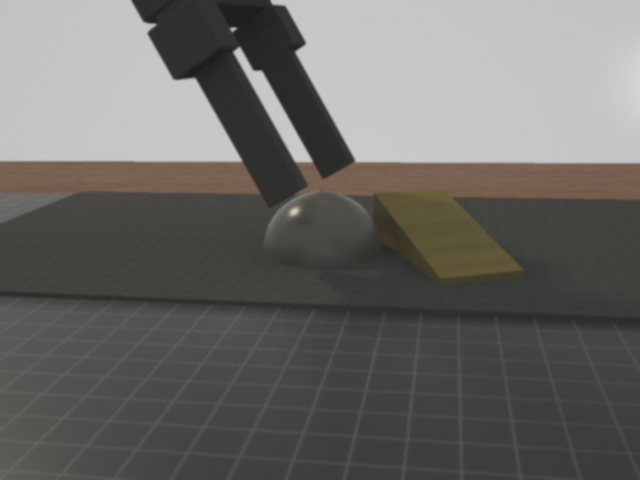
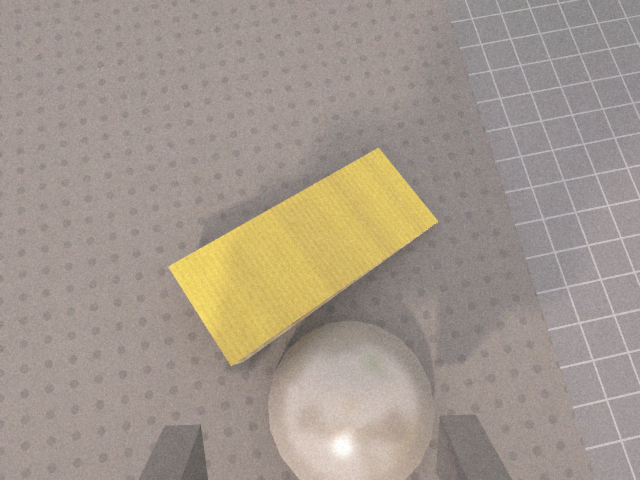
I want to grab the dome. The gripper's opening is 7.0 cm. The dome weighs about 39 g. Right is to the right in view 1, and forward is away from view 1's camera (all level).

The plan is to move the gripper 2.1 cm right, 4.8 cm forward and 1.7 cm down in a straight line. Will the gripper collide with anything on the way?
Yes.
